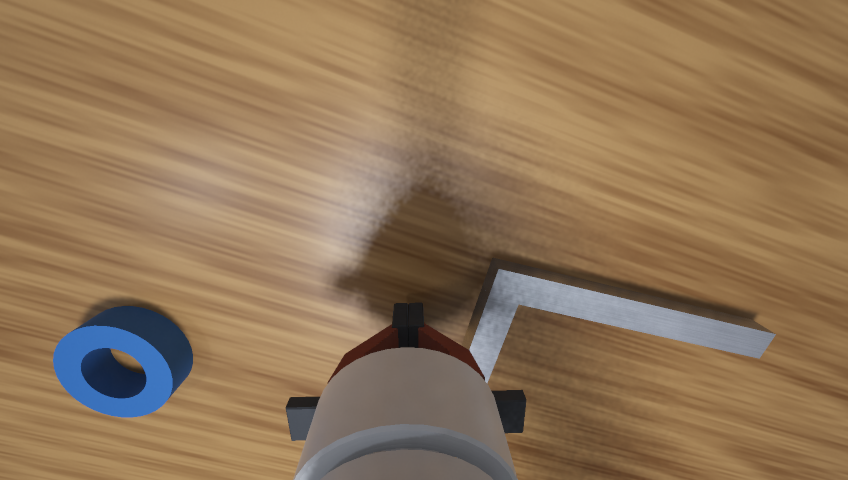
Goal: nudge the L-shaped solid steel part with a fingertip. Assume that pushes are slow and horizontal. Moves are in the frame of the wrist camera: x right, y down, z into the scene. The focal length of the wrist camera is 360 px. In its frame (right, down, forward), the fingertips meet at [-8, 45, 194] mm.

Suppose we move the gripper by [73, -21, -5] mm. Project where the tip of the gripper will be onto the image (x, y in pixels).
[548, 286]

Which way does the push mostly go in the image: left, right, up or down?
right

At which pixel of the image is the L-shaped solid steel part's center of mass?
[582, 321]

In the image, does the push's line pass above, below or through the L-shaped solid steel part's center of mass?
Above it

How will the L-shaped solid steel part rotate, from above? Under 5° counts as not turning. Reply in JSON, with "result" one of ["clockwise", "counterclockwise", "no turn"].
{"result": "clockwise"}
